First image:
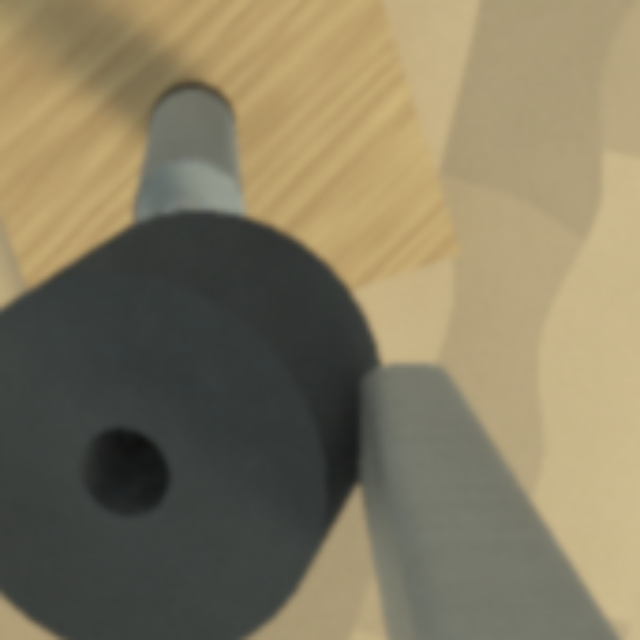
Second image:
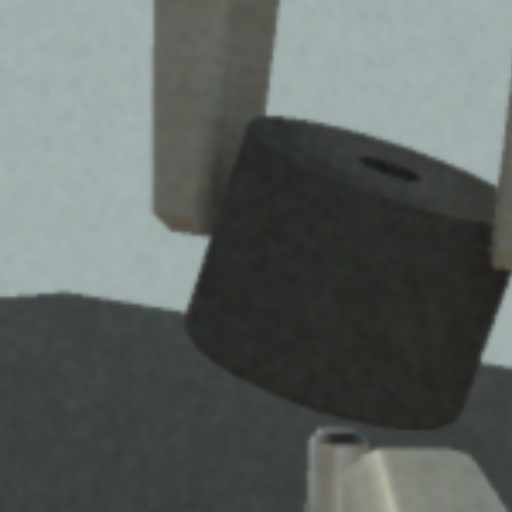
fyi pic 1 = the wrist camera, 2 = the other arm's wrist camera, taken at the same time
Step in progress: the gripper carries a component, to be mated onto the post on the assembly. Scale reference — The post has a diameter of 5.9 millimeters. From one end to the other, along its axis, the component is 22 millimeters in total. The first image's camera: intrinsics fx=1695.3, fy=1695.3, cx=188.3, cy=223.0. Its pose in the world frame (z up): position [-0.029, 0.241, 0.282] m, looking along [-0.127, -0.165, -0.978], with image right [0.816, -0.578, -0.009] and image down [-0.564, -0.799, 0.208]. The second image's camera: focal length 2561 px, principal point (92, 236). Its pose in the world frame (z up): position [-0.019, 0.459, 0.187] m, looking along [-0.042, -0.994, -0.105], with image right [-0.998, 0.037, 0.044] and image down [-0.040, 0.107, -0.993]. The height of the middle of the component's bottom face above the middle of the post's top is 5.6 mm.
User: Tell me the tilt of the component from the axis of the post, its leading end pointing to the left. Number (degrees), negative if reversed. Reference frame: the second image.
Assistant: +15
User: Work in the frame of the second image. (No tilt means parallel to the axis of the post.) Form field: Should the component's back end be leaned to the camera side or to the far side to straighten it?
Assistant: The back end should be leaned 7° to the far side.
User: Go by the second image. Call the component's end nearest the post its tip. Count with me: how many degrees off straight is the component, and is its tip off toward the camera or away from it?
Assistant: 7 degrees, away from the camera.
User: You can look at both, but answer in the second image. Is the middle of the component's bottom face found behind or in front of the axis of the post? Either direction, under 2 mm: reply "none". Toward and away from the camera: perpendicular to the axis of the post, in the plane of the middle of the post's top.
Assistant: none
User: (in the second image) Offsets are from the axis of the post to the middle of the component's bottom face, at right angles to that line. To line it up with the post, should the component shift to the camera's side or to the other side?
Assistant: the camera's side
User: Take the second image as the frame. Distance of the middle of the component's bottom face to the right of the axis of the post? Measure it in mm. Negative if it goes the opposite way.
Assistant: -2
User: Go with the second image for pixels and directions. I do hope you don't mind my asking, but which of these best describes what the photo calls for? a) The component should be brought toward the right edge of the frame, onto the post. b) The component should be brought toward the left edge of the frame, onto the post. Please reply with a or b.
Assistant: a
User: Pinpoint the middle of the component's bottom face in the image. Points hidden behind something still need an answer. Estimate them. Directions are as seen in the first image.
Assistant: (212, 379)
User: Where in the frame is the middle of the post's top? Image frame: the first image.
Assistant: (182, 360)
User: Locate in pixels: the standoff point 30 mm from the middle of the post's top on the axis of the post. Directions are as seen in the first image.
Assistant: (176, 485)
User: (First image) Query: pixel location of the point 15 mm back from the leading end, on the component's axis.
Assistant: (155, 440)
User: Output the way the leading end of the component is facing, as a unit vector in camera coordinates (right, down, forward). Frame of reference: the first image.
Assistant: [0.30, -0.21, 0.93]
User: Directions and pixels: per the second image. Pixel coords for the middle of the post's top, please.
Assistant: (339, 430)
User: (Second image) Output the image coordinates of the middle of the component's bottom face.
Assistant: (319, 371)
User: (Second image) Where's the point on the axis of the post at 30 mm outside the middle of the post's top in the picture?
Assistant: (356, 131)
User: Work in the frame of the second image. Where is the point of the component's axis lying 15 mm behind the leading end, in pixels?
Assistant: (367, 233)
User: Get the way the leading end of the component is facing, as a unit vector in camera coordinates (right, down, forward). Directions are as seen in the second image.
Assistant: [-0.29, 0.92, 0.24]
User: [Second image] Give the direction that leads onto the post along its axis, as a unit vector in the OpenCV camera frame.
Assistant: [-0.04, 0.99, 0.11]
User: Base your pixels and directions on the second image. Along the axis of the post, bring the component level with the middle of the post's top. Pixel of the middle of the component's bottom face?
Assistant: (316, 426)
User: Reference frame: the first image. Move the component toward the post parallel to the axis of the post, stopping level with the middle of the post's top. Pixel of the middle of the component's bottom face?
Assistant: (212, 360)
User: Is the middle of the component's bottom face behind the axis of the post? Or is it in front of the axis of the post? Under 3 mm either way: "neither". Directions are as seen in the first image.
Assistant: neither
